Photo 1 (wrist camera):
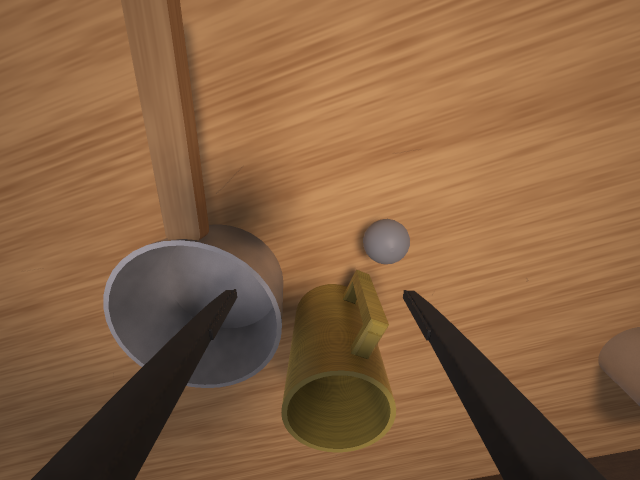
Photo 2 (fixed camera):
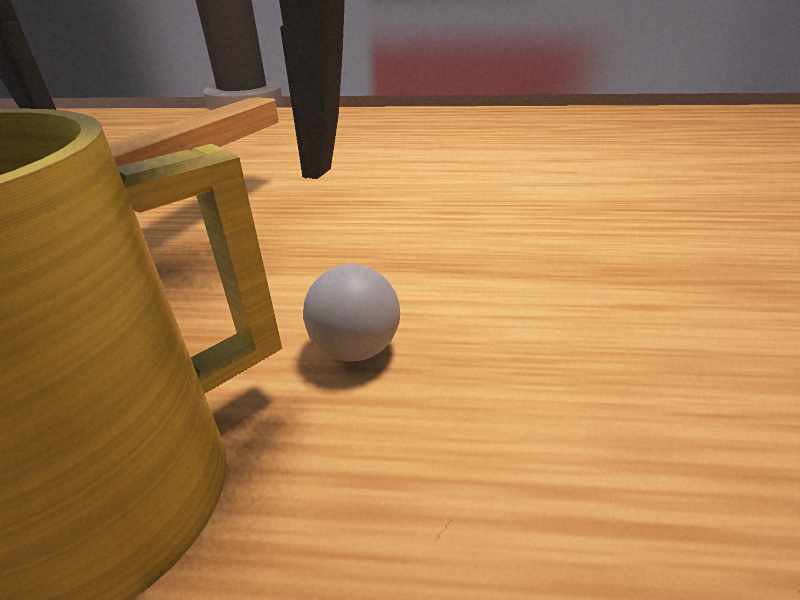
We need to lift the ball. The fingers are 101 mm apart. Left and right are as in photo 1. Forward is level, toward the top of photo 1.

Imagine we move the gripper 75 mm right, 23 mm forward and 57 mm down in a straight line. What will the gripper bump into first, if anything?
Nothing
